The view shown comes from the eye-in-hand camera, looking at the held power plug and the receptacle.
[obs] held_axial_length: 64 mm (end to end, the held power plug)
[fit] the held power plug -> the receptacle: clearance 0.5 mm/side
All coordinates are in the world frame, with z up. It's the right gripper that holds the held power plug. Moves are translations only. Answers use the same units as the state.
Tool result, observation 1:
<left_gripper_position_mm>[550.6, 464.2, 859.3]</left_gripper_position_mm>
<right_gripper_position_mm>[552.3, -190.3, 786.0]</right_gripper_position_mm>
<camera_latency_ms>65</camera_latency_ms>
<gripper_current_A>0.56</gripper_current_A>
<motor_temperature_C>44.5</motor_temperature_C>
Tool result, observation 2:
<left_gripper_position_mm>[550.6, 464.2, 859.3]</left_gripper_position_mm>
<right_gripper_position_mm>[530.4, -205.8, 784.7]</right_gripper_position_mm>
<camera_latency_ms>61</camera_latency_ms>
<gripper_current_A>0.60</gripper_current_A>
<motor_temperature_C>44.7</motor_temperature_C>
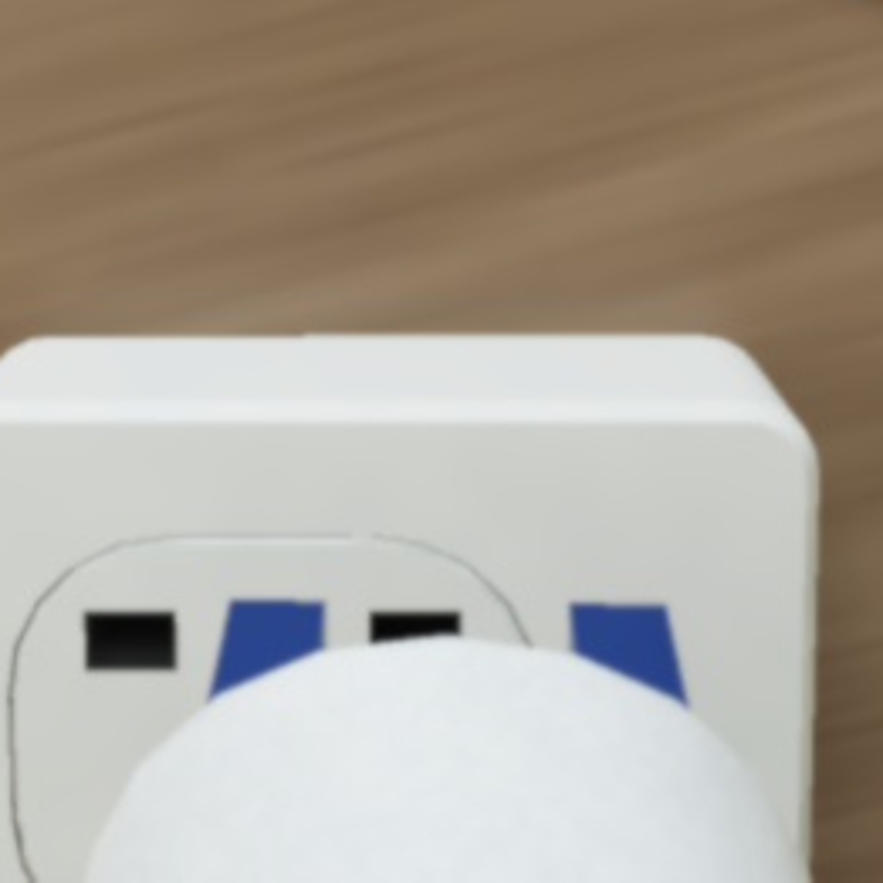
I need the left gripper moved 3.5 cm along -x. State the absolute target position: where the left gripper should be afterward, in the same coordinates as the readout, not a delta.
[515.6, 464.2, 859.3]
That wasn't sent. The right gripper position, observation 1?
[552.3, -190.3, 786.0]
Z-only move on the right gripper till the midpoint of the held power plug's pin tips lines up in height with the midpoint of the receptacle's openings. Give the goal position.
[530.4, -205.8, 769.2]
